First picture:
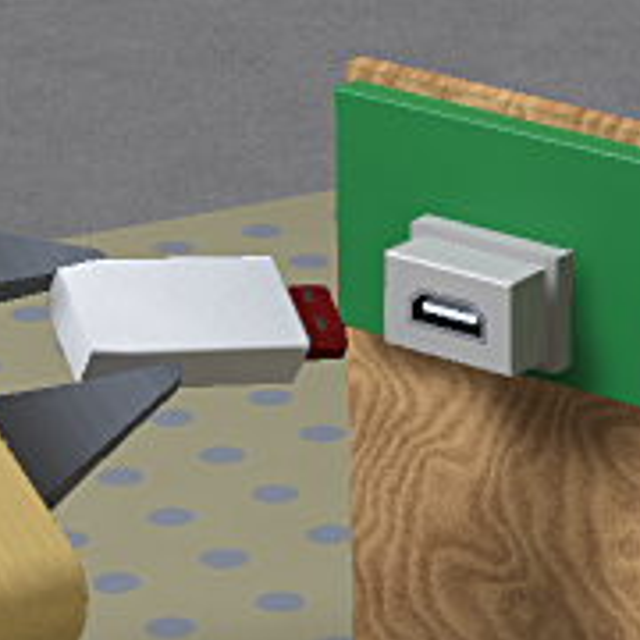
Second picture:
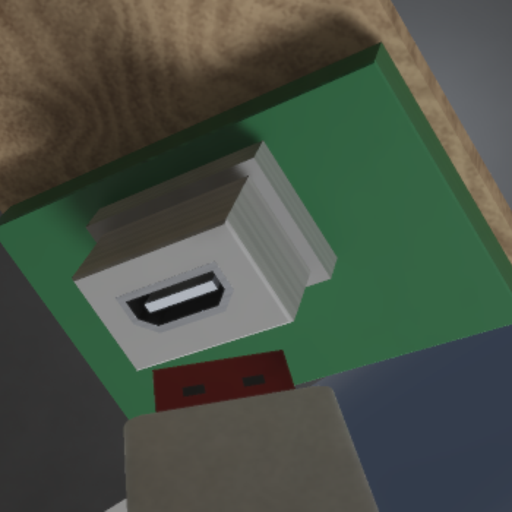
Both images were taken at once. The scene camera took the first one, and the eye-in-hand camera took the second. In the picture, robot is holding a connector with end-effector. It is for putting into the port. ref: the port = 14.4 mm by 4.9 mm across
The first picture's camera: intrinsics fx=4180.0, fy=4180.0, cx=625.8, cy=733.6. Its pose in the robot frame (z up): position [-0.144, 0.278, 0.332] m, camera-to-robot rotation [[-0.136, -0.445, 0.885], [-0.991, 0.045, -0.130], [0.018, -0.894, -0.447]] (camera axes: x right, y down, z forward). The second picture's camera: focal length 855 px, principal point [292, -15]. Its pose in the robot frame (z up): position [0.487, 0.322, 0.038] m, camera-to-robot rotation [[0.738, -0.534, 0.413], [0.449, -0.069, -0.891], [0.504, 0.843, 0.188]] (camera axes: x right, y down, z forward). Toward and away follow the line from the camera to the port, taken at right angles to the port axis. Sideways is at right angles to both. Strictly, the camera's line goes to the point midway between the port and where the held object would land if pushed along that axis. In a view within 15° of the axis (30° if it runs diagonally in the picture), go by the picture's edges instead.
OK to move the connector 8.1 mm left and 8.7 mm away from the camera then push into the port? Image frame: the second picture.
Not yet. Tilt the connector's rear end 22° left and 17° away from the camera, pivoting on its tip. Turn it 31° counterclockwise, as seen from its rear end. Then make that move, and push it straight in.
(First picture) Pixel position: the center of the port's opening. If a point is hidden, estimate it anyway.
[446, 314]
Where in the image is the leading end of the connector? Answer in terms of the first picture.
[333, 317]
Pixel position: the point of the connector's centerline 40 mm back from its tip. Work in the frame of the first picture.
[107, 325]
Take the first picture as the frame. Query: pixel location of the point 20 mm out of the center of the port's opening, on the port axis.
[372, 350]
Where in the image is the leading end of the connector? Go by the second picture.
[219, 375]
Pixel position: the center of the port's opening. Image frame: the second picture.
[178, 301]
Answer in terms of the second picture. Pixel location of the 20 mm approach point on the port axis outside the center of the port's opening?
[110, 428]
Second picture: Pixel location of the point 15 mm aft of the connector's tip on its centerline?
[241, 487]
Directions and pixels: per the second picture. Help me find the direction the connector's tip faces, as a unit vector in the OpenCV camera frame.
[-0.22, -0.24, 0.94]
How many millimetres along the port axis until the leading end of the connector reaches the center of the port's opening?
15.0 mm
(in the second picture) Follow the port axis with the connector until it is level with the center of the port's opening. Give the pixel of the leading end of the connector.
[258, 283]
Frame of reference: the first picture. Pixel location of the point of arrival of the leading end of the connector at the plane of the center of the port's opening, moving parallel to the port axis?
[389, 292]
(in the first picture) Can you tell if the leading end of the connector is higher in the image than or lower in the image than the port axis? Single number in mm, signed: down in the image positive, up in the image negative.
-7.3
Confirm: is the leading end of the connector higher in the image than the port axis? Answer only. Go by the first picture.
Yes
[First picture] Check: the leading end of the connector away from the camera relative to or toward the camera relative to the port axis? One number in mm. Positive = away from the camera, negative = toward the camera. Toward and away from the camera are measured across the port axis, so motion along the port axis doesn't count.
9.3
